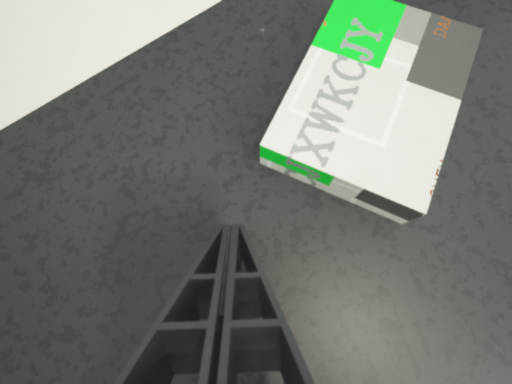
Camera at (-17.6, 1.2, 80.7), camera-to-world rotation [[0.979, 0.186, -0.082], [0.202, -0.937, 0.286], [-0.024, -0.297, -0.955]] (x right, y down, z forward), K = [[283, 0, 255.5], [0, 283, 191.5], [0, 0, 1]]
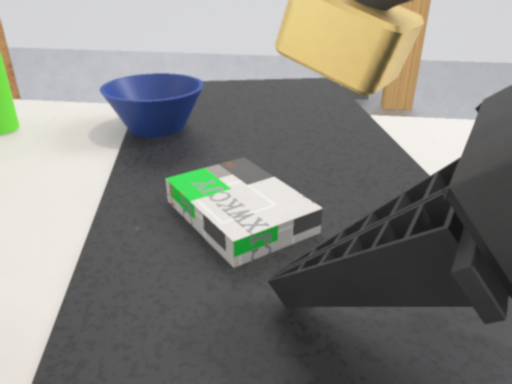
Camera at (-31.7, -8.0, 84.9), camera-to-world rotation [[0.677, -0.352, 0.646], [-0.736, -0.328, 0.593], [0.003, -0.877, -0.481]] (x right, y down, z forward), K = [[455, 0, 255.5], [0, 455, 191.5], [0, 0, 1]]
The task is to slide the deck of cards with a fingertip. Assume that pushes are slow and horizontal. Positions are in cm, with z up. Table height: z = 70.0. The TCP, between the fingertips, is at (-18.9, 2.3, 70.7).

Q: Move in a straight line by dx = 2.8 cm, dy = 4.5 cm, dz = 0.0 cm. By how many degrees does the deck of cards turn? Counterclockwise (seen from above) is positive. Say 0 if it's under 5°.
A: 0

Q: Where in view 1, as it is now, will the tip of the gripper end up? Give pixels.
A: (330, 141)

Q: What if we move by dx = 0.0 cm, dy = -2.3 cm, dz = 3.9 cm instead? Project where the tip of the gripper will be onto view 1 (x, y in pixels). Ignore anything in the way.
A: (186, 331)
